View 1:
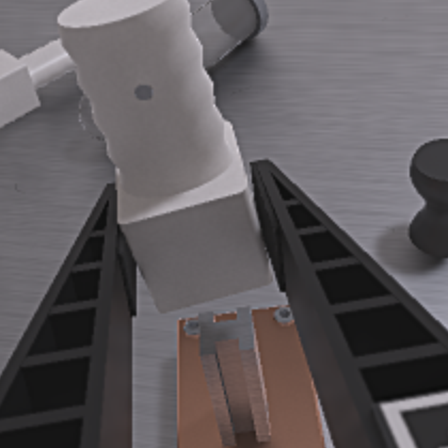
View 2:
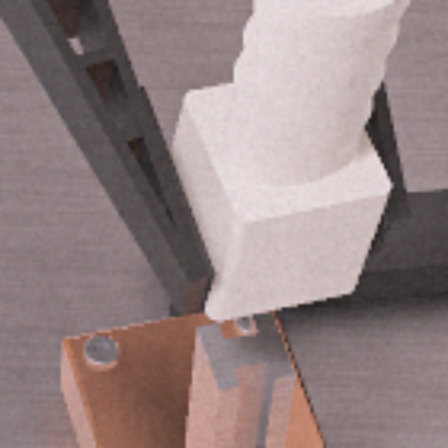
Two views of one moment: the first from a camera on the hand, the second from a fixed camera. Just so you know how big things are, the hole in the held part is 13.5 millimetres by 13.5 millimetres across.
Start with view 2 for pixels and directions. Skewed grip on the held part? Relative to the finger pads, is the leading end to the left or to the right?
left
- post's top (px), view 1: (225, 330)
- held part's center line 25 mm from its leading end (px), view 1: (176, 166)
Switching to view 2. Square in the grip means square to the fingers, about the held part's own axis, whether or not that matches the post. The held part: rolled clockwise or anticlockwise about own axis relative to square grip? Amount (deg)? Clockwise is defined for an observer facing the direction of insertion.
0°
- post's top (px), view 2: (246, 350)
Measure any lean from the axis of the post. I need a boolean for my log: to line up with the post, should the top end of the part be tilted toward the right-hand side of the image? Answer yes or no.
no
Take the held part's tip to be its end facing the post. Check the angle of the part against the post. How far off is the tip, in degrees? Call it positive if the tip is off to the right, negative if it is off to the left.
-6°
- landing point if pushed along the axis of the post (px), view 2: (243, 343)
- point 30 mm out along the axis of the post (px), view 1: (206, 238)
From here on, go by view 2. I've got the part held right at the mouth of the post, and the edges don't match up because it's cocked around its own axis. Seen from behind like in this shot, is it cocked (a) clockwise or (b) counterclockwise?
b
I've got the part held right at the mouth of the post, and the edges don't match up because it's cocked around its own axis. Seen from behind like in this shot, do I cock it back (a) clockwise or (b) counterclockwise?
a
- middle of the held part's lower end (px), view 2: (256, 244)
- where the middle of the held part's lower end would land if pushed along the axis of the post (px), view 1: (226, 335)
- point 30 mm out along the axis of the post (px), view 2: (261, 233)
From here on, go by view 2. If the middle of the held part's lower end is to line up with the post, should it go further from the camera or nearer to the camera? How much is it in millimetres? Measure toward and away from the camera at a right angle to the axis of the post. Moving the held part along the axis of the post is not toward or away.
1 mm nearer
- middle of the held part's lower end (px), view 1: (209, 259)
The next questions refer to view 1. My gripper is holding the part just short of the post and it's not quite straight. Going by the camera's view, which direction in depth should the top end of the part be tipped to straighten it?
Toward the camera
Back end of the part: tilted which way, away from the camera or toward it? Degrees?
Away from the camera, 3°
